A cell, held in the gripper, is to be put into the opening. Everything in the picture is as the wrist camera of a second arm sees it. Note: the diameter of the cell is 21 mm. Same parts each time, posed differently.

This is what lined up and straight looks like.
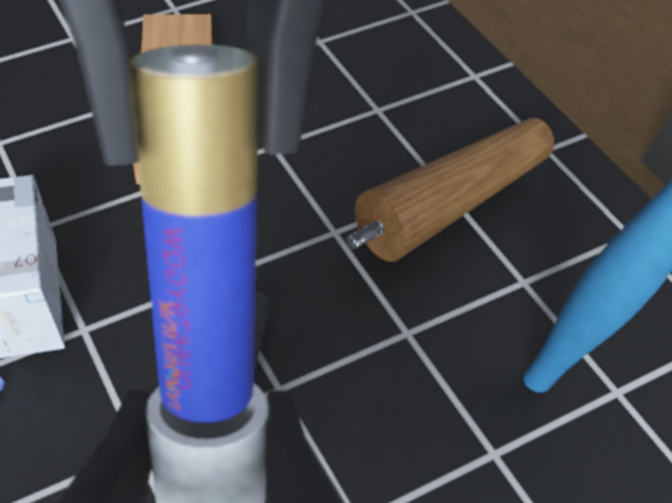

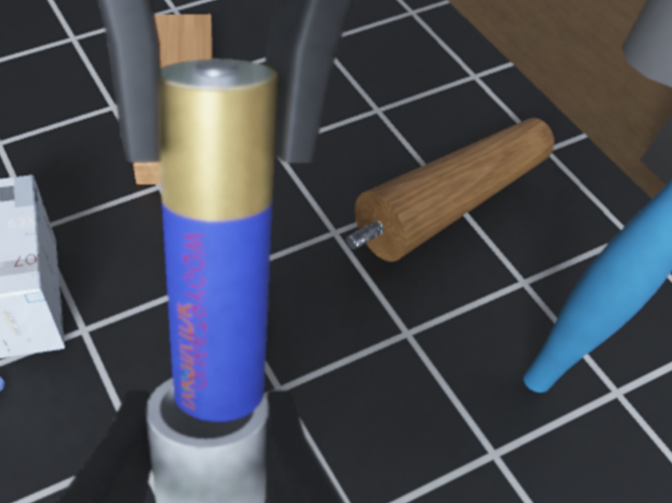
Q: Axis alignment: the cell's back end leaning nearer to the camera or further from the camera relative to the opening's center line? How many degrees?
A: Further, 1°
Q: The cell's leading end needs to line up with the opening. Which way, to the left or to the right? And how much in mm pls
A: Left, 2.8 mm
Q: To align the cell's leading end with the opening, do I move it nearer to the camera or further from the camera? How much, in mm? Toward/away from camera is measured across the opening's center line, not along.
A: Nearer, 3.6 mm

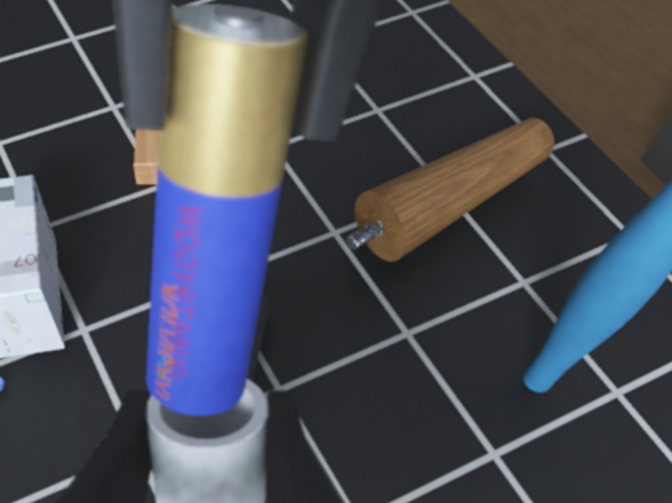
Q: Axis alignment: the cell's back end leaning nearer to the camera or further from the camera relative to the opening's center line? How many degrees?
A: Nearer, 2°
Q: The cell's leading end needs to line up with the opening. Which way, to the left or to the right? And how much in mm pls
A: Right, 2.2 mm
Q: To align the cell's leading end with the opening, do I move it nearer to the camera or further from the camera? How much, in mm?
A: Further, 5.7 mm

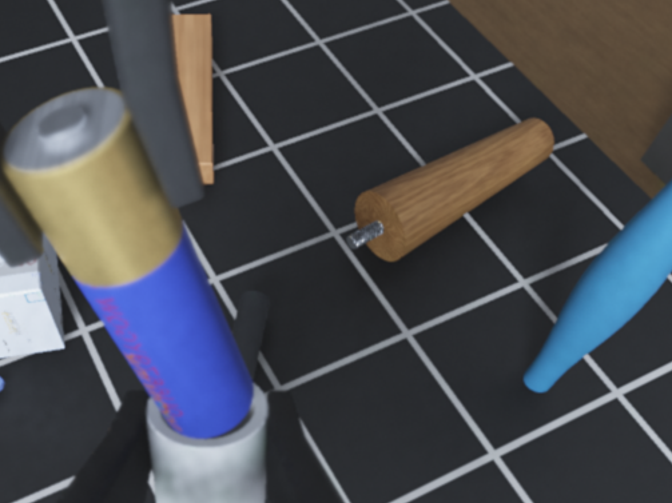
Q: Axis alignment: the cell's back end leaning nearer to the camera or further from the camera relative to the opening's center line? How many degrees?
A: Nearer, 13°
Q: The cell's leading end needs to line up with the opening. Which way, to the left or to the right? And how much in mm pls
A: Left, 0.4 mm
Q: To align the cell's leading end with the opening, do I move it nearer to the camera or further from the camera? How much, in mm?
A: Further, 2.3 mm

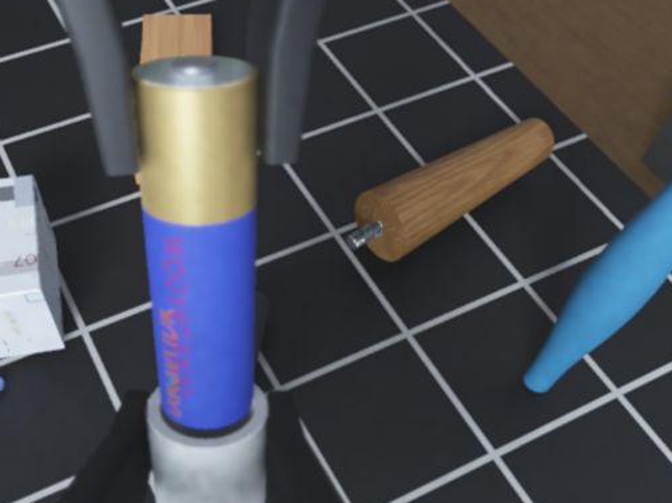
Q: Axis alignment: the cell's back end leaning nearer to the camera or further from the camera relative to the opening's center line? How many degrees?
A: 0°
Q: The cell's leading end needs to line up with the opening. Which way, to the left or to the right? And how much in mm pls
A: 0.0 mm
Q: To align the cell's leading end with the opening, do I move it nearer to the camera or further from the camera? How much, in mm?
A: Further, 0.4 mm

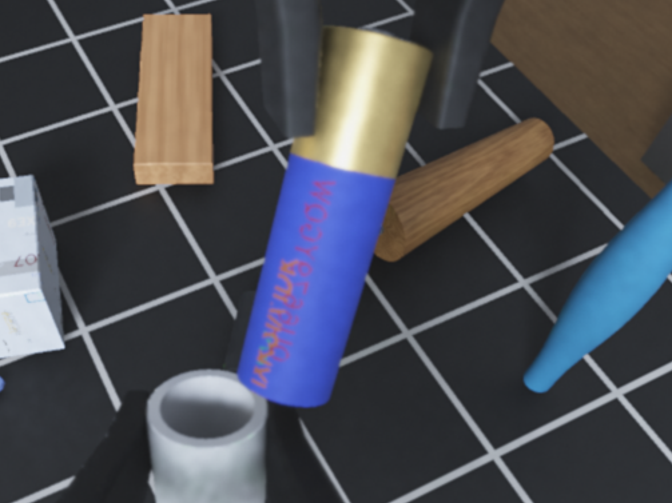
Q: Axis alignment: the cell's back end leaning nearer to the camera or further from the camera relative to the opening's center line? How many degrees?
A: Further, 17°
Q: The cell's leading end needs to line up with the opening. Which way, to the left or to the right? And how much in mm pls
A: Left, 17.0 mm
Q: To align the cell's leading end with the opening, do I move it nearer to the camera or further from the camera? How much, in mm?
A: Further, 2.0 mm

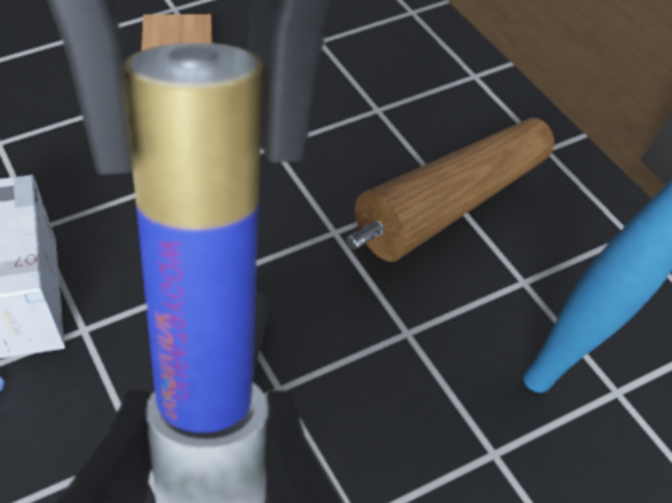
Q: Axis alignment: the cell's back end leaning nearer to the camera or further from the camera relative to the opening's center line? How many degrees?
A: Nearer, 3°
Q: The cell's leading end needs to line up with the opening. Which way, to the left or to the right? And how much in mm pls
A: Right, 0.7 mm
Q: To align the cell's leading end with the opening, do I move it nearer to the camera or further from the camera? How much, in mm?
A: Further, 4.2 mm

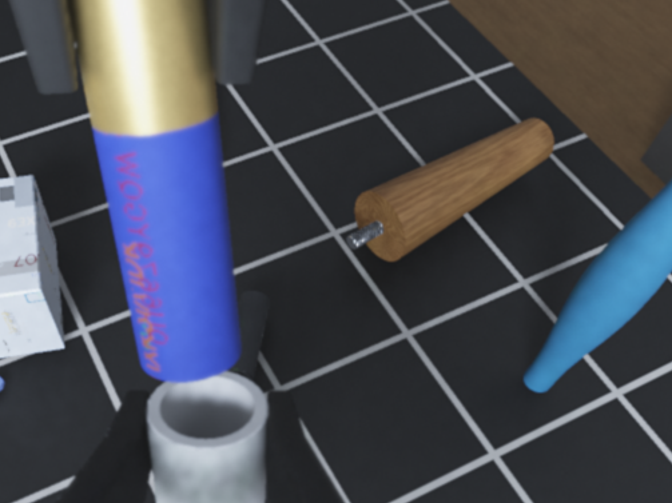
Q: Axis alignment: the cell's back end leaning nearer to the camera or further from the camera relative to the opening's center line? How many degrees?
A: Further, 4°
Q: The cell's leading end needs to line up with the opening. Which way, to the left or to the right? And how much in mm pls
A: Right, 3.0 mm
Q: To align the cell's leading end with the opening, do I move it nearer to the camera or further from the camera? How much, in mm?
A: Further, 4.7 mm
